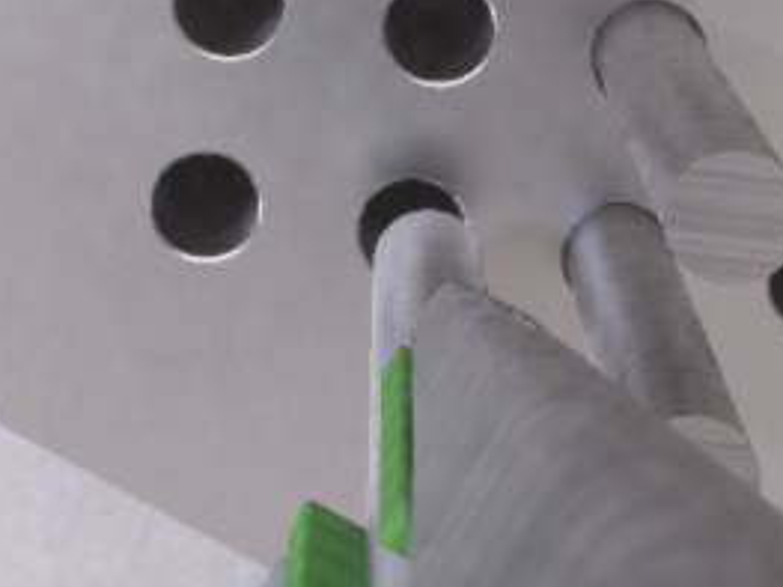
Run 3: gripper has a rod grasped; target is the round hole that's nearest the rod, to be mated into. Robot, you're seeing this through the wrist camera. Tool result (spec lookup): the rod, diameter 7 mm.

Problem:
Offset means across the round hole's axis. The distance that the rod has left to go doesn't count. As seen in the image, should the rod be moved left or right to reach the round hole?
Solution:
Left
